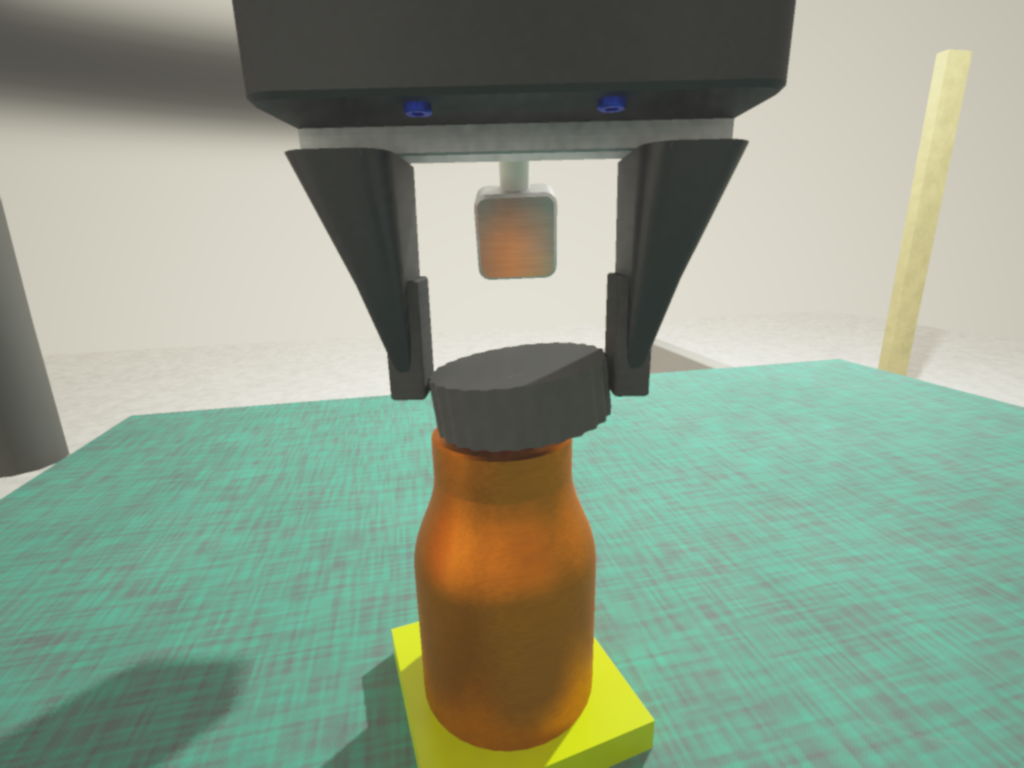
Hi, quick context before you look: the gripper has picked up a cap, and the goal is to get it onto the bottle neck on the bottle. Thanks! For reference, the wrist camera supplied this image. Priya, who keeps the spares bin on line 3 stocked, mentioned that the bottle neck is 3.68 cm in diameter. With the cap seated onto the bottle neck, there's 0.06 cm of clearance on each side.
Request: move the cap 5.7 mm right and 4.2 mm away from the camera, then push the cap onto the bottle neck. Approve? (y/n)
No. That move goes the wrong way. Swing the cap's top 6.7 degrees right, pivoting on its bottom. Move the cap 5.7 mm left and 4.2 mm away from the camera. Then slide it straight on.

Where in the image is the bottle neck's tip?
[501, 429]

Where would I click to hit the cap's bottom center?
[523, 415]

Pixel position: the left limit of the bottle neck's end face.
[434, 430]

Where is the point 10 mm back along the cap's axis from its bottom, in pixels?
[518, 377]

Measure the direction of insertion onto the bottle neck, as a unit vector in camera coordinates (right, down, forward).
[0.02, 0.96, 0.28]

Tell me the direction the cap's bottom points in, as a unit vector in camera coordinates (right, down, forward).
[0.14, 0.95, 0.27]

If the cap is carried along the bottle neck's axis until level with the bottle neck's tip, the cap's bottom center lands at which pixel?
[524, 435]

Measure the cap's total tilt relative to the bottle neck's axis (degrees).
6.7 degrees
